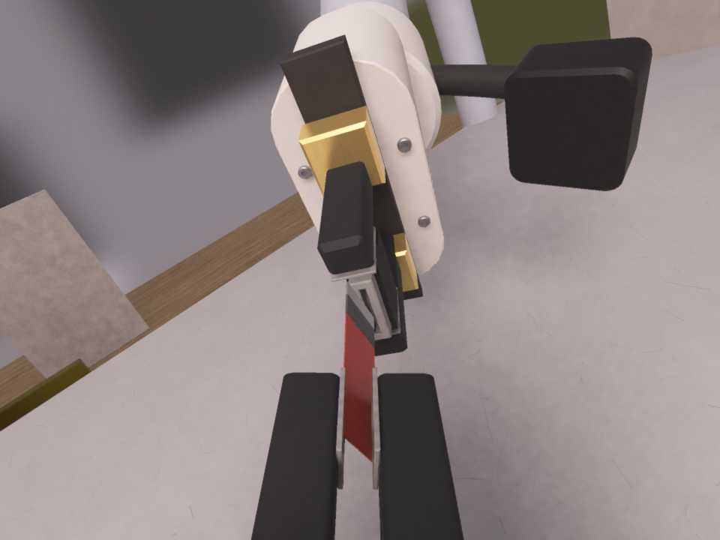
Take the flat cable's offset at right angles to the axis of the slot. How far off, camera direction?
7 mm too close to the camera.

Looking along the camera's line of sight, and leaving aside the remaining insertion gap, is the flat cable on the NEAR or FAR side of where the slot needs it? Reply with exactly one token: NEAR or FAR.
NEAR

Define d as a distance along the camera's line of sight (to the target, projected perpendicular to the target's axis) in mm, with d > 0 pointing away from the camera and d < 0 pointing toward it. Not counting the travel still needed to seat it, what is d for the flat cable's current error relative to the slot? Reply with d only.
-7

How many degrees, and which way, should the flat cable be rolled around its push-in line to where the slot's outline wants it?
9° clockwise.

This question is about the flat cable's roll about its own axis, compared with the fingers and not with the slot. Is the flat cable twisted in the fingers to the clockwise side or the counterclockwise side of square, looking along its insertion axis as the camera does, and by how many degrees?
the counterclockwise side, 27 degrees

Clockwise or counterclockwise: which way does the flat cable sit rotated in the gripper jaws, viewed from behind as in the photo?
Counterclockwise

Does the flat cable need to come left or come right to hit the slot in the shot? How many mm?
Right, 3 mm

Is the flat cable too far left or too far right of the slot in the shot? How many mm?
Left, 3 mm

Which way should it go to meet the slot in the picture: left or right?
Right

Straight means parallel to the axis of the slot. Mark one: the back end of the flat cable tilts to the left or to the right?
right

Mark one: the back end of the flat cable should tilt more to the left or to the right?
left

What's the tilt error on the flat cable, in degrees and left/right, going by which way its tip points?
4° left

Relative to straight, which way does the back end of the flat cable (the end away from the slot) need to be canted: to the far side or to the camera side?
Camera side

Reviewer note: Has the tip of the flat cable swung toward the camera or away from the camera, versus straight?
The tip has swung 9° toward the camera.
